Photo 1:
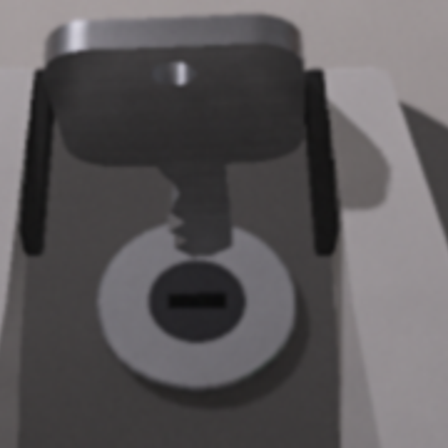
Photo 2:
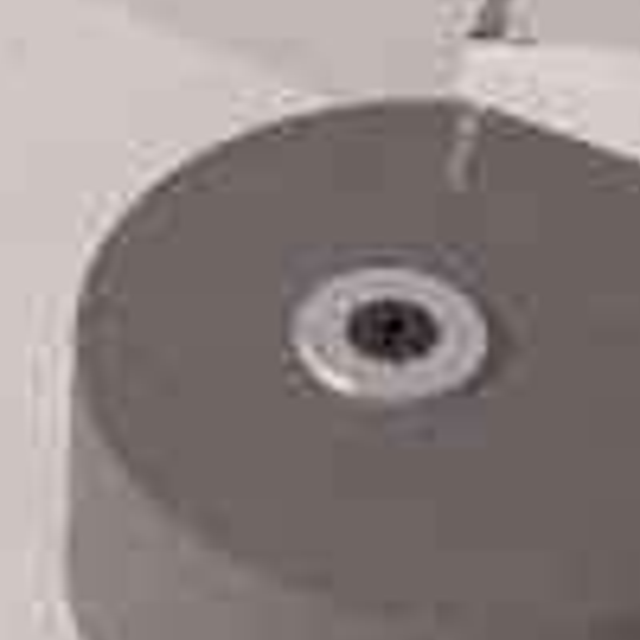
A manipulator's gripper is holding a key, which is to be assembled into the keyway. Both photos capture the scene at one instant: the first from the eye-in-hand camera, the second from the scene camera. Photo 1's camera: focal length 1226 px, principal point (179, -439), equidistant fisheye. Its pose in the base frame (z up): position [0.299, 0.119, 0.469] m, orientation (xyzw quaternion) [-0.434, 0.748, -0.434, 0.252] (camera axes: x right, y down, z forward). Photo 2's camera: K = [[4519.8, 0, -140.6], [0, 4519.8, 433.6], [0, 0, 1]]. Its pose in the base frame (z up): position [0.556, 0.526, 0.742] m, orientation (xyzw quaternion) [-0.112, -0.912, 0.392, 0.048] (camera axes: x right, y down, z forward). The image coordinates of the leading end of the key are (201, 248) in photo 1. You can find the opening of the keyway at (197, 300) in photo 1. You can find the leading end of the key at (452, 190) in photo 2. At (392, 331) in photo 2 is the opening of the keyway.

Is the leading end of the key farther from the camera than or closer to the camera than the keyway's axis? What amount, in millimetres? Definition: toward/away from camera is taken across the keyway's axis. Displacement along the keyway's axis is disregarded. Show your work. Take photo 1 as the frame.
Photo 1: tip at (201, 248), keyway at (197, 300)
Photo 2: tip at (452, 190), keyway at (392, 331)
Let g be the gap along the axis, d the offset away from photo 1's camera, and s the offset to the right in photo 1
s ≈ 0.4 mm
In photo 1 it looks 6.5 mm out along the axis: 0.43 g + 0.9 d = 6.5
In photo 2 it looks 20.3 mm out along the axis: 0.74 g + 0.1 d + 0.66 s = 20.3
Solving: g = 27.9 mm, d = -6.1 mm
Answer: Closer, 6.1 mm
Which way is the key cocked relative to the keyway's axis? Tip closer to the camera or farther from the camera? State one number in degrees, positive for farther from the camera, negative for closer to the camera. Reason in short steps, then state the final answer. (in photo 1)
If it were straight, the key would be seen about 28° from end-on
It's seen about 23° from end-on
Its top leans 28 - 23 = 5° closer to the camera, so its tip points farther from the camera
Answer: 5
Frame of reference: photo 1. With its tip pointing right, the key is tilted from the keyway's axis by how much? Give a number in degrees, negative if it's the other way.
4
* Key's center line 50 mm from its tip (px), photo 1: (169, 33)
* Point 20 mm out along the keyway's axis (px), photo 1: (198, 235)
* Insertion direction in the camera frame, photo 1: [0.00, 0.87, 0.50]
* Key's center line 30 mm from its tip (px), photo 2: (490, 34)
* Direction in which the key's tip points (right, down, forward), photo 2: [-0.07, 0.66, 0.75]
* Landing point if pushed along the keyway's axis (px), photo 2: (435, 338)
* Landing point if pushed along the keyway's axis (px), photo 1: (198, 338)
